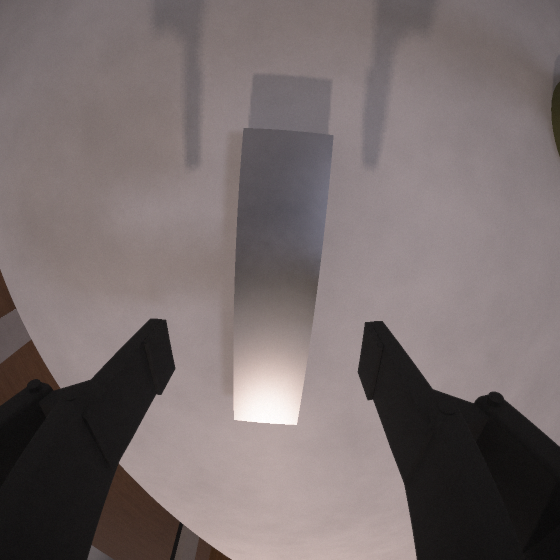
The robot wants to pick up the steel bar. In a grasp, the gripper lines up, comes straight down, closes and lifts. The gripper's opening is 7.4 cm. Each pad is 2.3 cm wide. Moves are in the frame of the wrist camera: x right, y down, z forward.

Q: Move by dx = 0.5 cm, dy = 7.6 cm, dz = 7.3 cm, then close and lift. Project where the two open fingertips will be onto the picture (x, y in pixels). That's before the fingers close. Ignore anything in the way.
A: (225, 426) and (332, 428)

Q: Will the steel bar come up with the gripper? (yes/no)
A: no

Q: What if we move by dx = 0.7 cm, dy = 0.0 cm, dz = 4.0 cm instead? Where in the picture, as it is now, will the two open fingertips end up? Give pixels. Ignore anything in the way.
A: (210, 329) and (352, 330)

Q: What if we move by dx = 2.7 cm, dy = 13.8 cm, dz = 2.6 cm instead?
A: (254, 536) and (369, 531)

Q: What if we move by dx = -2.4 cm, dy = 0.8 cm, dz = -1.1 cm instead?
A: (107, 365) and (299, 378)

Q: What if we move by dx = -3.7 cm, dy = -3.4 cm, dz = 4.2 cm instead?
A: (137, 265) and (268, 264)

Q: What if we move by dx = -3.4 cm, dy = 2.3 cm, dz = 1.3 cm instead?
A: (120, 380) and (272, 393)

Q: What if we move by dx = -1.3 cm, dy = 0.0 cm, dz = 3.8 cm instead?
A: (174, 328) and (315, 331)

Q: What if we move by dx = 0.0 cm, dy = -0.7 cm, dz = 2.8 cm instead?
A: (191, 319) and (345, 321)
